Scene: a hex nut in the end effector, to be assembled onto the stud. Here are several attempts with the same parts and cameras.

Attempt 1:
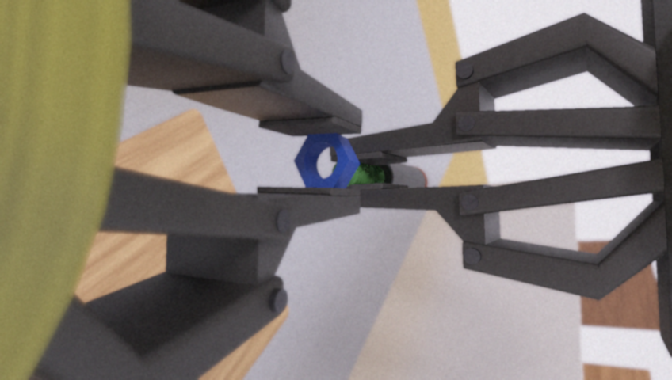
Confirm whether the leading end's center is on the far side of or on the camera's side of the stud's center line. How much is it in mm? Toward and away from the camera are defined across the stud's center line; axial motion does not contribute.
Camera's side, 0.9 mm
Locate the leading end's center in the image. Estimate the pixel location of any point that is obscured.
[332, 164]
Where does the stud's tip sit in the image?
[344, 173]
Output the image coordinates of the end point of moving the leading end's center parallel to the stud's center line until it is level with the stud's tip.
[347, 166]

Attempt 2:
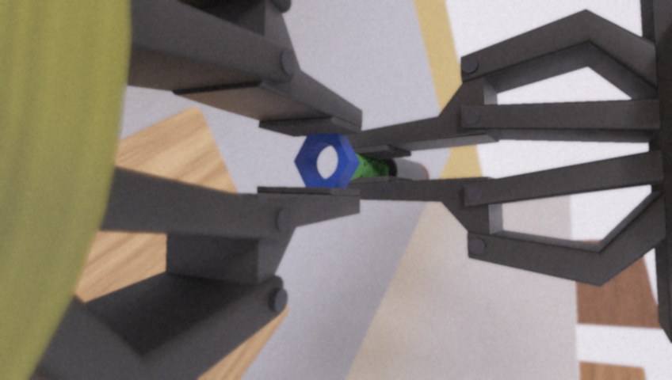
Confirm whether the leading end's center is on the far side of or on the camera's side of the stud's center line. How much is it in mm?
Camera's side, 0.4 mm
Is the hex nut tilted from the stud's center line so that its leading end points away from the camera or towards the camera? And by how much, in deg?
0 degrees
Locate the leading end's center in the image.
[332, 163]
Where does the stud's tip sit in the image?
[350, 166]
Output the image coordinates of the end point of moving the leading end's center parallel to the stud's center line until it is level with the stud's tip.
[351, 166]

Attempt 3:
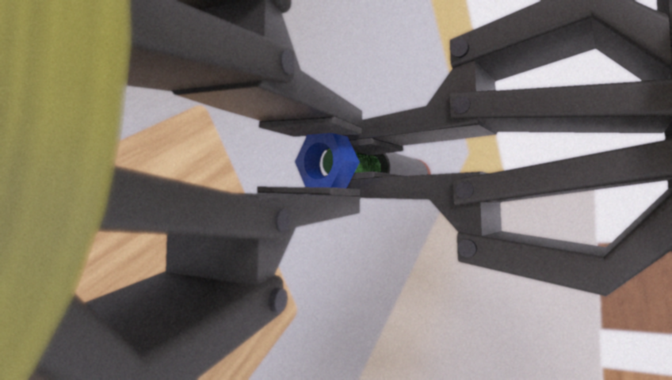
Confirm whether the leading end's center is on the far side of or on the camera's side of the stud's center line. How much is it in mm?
Camera's side, 1.8 mm
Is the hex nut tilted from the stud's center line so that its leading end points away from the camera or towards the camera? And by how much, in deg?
Towards, 7 degrees
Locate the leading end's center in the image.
[334, 163]
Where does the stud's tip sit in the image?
[334, 161]
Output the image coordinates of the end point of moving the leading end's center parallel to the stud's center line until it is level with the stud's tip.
[339, 163]

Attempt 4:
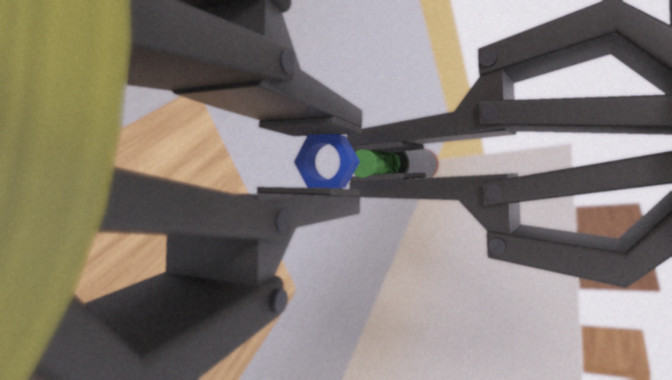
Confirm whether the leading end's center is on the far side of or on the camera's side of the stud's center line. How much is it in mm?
Far side, 5.4 mm
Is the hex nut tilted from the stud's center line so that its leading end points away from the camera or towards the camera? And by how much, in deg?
Away, 6 degrees
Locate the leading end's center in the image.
[331, 161]
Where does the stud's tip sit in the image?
[362, 163]
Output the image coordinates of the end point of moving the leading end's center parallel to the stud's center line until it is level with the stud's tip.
[347, 162]

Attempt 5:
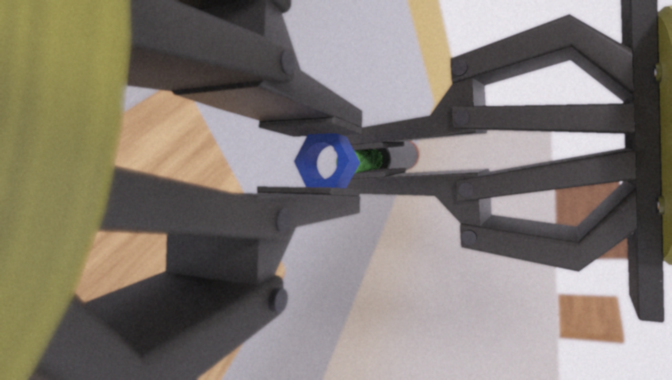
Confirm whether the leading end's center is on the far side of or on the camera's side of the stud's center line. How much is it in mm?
Camera's side, 3.6 mm
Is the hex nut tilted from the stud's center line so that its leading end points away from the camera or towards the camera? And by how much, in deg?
Towards, 1 degree
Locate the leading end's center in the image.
[332, 163]
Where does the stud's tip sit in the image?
[347, 162]
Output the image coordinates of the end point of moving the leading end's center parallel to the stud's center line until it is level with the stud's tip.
[356, 160]

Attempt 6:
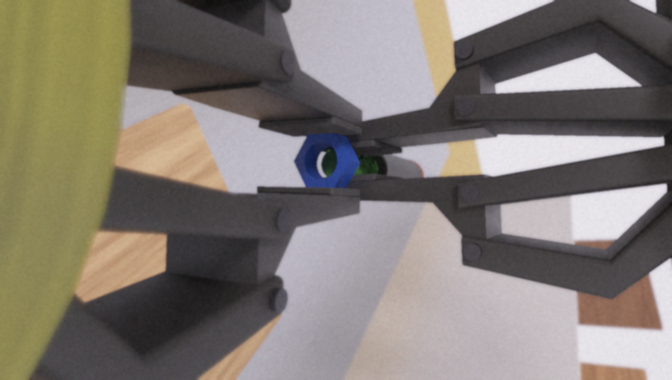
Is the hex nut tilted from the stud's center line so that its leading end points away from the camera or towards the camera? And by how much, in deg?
0 degrees
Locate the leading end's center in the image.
[332, 163]
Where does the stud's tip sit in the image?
[334, 163]
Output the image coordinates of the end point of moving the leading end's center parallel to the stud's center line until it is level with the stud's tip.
[334, 163]

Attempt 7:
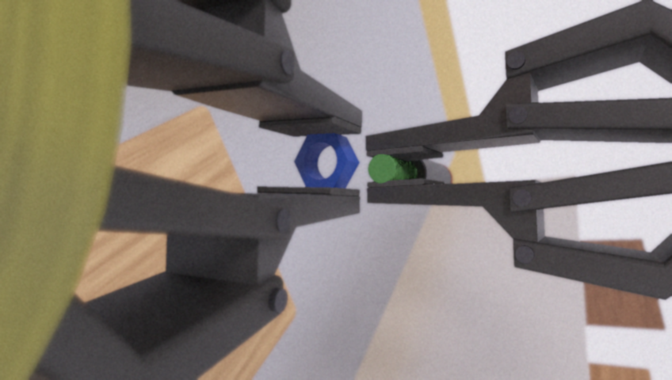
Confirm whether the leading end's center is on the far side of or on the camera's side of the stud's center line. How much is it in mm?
Far side, 11.8 mm
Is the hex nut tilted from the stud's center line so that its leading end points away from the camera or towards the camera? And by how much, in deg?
Towards, 3 degrees
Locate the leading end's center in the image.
[333, 163]
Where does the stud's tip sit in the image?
[381, 168]
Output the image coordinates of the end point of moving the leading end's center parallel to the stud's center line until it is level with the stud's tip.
[347, 165]

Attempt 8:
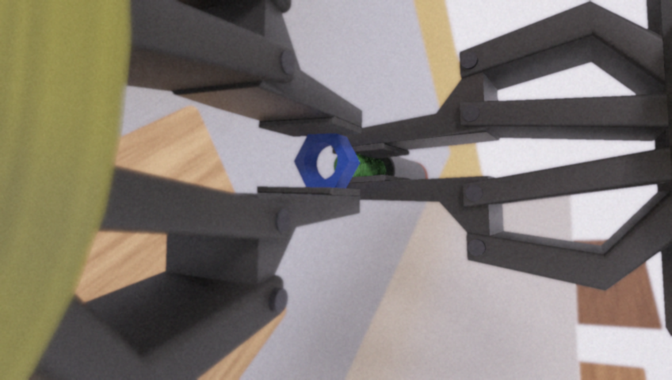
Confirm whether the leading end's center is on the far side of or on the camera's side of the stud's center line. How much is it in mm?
0.0 mm
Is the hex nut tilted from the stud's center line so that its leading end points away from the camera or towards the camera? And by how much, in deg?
0 degrees
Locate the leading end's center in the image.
[332, 163]
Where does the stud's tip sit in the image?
[345, 165]
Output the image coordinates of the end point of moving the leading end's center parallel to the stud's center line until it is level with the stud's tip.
[345, 165]
